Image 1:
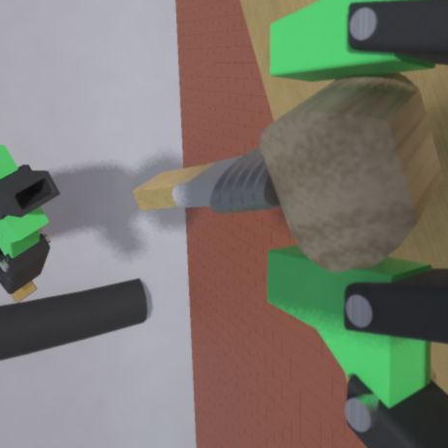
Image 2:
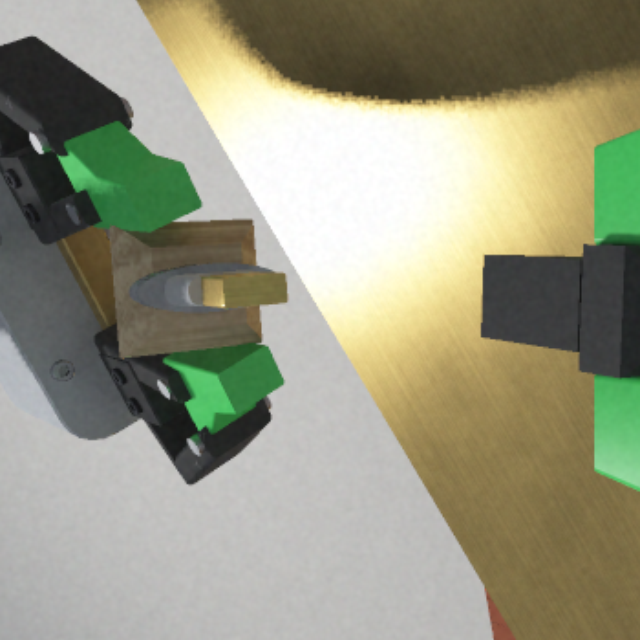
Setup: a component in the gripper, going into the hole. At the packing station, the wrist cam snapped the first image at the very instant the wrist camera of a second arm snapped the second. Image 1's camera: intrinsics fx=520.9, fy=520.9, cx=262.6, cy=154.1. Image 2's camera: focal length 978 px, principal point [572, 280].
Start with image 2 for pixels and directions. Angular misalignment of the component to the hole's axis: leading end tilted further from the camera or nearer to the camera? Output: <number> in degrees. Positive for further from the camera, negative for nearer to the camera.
-10.5

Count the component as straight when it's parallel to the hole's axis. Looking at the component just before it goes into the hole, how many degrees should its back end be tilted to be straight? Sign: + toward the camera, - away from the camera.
+10.5°

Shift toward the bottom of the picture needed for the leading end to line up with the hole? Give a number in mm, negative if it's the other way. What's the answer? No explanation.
-3.6

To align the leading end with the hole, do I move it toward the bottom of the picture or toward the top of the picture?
Up

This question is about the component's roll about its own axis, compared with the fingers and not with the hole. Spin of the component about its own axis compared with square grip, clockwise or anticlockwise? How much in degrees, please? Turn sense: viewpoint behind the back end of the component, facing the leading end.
Anticlockwise, 22.1°

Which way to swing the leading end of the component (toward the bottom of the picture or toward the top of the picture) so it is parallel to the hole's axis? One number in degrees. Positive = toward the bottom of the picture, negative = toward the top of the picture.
1.4

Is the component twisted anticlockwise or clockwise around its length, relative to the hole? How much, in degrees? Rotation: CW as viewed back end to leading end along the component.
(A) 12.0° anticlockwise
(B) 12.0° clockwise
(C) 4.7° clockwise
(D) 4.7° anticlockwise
C

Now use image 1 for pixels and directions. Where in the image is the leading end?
[151, 191]

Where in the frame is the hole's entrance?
[34, 193]

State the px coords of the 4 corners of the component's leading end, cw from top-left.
[131, 190], [162, 172], [169, 191], [140, 210]

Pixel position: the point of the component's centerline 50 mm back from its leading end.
[350, 162]

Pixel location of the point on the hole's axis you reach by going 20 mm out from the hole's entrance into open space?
[63, 196]

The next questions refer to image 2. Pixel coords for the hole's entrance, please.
[533, 295]

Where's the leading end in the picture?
[255, 290]

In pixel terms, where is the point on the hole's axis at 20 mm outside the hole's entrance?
[429, 285]

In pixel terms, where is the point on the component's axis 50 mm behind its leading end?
[188, 286]

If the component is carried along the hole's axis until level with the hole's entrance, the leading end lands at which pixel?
[530, 327]

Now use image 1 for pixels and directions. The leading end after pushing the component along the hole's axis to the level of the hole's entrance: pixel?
[28, 184]

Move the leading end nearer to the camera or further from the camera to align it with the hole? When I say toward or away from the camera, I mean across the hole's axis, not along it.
Further
